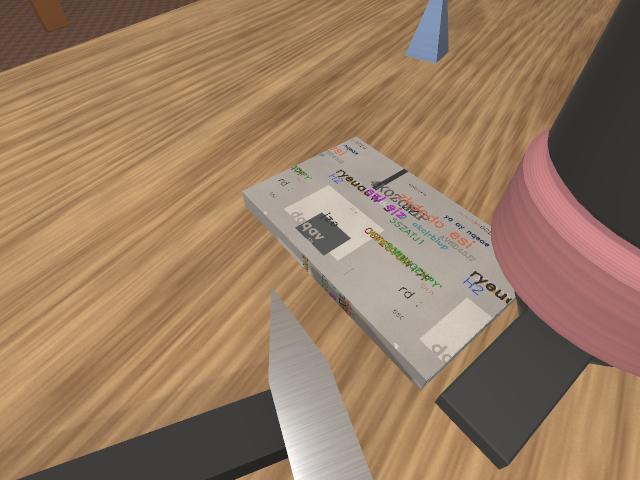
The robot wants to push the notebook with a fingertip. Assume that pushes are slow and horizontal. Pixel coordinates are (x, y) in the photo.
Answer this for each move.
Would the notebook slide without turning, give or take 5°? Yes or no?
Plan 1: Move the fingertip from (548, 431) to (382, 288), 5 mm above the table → No
